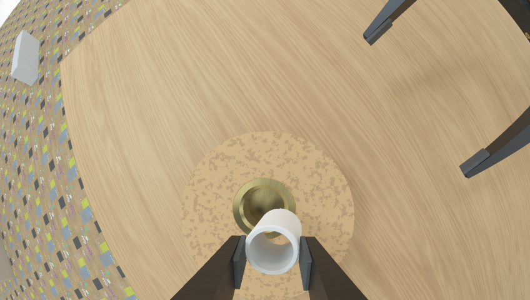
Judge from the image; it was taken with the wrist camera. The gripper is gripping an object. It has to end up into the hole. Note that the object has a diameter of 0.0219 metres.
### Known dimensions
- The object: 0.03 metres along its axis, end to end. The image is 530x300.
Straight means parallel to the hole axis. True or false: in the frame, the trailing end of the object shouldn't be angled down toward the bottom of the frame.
True

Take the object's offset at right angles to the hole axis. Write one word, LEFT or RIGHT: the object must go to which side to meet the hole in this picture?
LEFT

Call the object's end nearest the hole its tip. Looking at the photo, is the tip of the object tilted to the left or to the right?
To the right.

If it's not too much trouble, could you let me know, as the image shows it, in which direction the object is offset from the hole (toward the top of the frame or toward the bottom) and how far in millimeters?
Toward the bottom of the frame, 8 mm
